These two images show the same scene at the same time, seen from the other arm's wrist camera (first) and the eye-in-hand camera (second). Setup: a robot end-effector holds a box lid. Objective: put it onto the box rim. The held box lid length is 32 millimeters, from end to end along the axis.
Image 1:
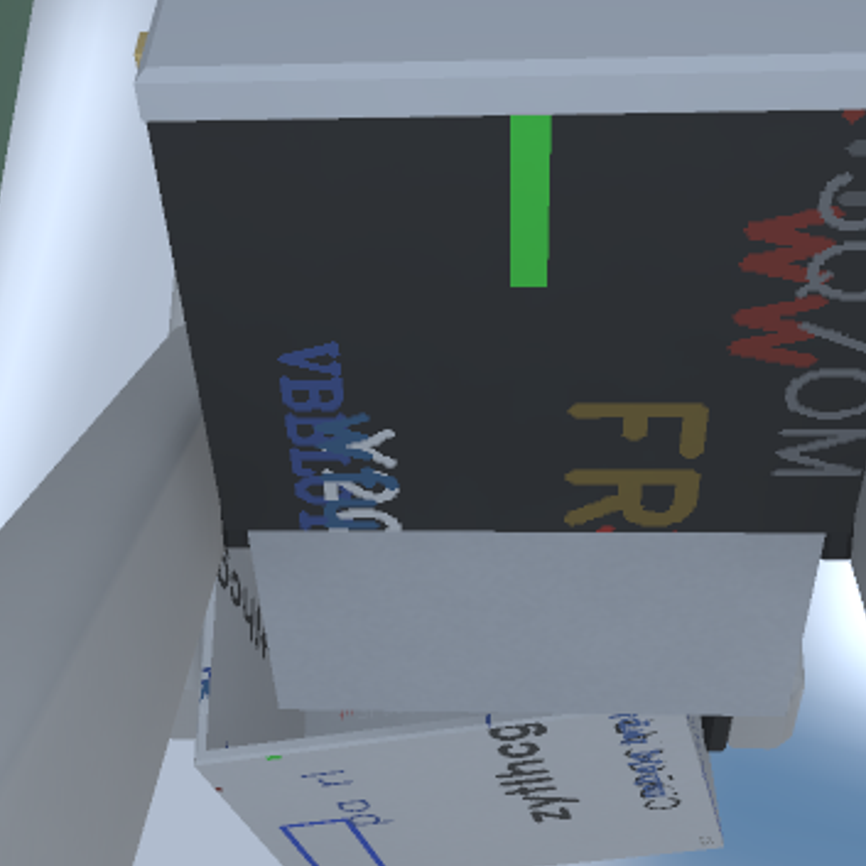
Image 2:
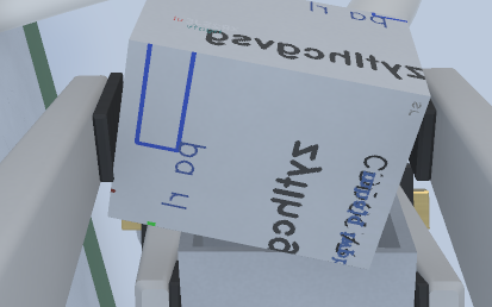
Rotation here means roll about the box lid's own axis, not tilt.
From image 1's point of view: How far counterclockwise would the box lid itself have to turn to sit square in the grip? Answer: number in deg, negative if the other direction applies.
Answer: -3
